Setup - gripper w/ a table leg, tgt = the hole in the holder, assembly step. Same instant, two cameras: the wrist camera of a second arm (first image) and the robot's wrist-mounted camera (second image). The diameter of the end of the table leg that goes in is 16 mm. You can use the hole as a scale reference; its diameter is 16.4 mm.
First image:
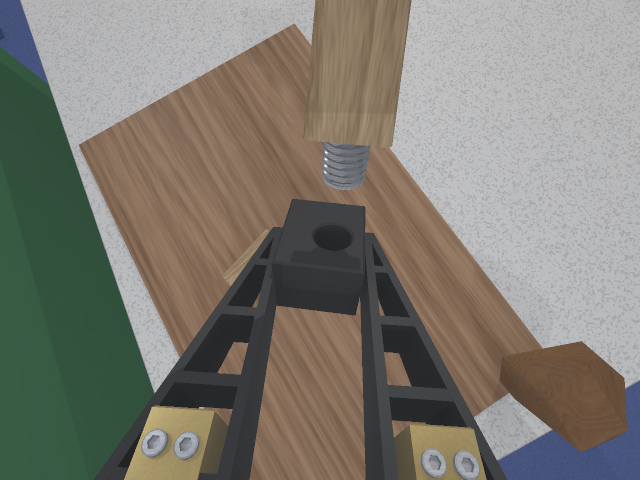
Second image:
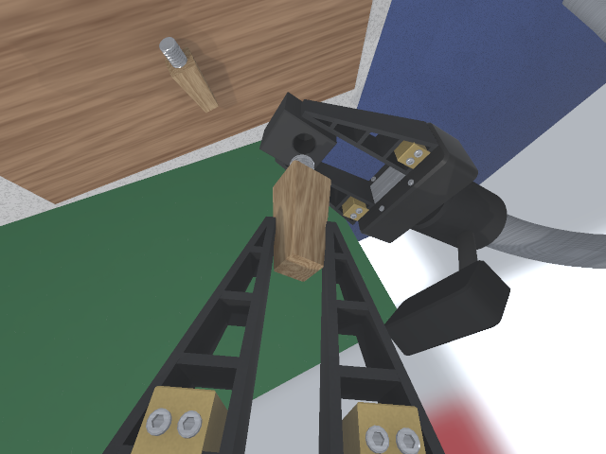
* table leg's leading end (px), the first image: [343, 178]
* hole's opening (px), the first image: [332, 235]
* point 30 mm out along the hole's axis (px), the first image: [339, 172]
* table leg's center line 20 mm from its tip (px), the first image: [349, 124]
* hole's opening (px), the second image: [304, 144]
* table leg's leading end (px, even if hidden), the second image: [302, 164]
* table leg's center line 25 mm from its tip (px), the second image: [301, 190]
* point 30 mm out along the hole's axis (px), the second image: [302, 170]
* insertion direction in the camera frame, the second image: [0.05, -0.74, 0.67]
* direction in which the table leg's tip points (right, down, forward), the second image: [0.02, -0.75, 0.66]
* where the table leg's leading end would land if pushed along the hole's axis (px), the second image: [303, 142]
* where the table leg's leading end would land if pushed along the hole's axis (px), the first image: [337, 234]

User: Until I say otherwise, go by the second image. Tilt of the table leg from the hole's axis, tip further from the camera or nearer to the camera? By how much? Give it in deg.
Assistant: 1 degree nearer

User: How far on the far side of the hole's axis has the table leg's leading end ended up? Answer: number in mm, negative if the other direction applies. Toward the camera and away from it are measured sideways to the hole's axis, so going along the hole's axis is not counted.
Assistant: -2.1

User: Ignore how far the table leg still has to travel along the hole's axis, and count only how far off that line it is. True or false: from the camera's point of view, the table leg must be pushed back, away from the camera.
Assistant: True

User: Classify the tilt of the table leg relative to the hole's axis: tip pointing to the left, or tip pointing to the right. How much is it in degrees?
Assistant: 1 degree left

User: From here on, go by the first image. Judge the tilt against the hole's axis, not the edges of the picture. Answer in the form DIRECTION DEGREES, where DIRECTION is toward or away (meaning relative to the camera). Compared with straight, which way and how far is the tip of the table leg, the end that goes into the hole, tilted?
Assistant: away 2

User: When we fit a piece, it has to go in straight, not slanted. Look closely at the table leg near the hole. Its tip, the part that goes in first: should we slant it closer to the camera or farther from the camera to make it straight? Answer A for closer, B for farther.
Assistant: A
